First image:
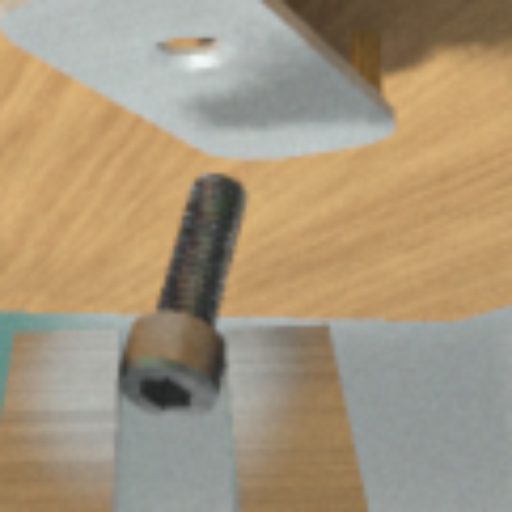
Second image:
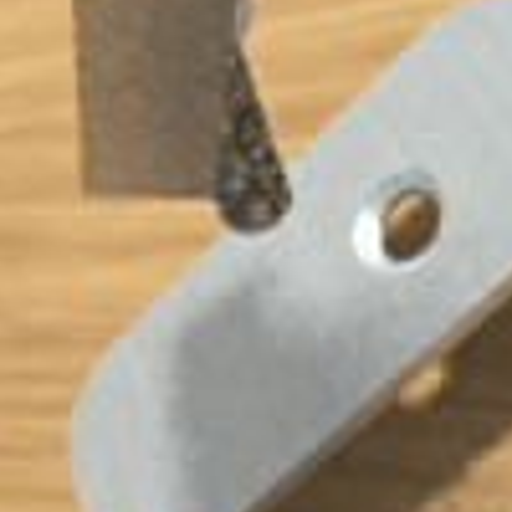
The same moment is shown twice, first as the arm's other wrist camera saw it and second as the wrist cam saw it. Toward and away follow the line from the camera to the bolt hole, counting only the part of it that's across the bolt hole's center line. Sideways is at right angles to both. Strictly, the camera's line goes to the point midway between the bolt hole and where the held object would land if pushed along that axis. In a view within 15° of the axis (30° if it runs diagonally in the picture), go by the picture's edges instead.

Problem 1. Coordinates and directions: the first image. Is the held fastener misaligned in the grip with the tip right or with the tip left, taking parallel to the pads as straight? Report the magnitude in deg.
Right, 14°

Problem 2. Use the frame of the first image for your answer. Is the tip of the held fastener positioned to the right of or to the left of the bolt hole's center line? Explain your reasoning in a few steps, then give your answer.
Tip at [220, 191], bolt hole at [190, 53]
Gap along the axis ≈ 18.2 mm
Pushed straight in, it lands at [215, 64]
Its miss has a component of 24.9 px right
Scale that way ≈ 7.28 px/mm
Offset = 24.9 / 7.28 = 3.4 mm
Answer: Right

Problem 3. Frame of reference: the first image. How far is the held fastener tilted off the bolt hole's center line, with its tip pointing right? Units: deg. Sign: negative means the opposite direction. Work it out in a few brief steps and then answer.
Tip at [220, 191]
30 mm back along its center line: [170, 374]
If it were straight, that would be at [228, 417]
The difference has a component of 55.0 px left
At about 8.06 px/mm, that's 55.0 / 8.06 = 6.8 mm
Its back end leans asin(6.8 / 30) = 13° that way, so its tip points right
Answer: 13

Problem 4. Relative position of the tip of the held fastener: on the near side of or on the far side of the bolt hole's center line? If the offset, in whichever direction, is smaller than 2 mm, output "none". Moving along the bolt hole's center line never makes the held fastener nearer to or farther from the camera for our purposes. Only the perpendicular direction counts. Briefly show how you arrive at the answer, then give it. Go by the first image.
The first image: tip at [220, 191], bolt hole at [190, 53]
The second image: tip at [256, 207], bolt hole at [400, 221]
Let g be the gap along the axis, d the offset away from the first image's camera, and s the offset to the right in the first image
s ≈ 3.4 mm
In the first image it looks 18.7 mm out along the axis: 0.94 g + 0.35 d = 18.7
In the second image it looks 5.7 mm across the axis (down is positive): 0.68 d + 0.74 s = 5.7
Solving: g = 18.2 mm, d = 4.7 mm
Answer: Far side

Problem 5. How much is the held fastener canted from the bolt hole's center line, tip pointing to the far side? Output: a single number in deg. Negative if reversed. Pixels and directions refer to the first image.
28

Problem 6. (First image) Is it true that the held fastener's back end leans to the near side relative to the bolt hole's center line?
Yes
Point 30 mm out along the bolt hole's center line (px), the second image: [209, 118]
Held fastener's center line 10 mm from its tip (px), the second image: [231, 140]
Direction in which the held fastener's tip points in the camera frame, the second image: [0.29, 0.63, 0.72]
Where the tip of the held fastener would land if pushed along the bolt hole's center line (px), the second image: [367, 263]

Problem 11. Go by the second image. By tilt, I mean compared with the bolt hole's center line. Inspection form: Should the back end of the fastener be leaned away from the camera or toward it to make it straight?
The back end should be leaned 13° away from the camera.

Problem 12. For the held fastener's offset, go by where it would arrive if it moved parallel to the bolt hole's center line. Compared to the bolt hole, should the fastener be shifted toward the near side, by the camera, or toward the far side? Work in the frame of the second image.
Toward the near side, 1.3 mm.

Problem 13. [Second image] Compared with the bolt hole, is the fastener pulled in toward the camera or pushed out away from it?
Pushed out
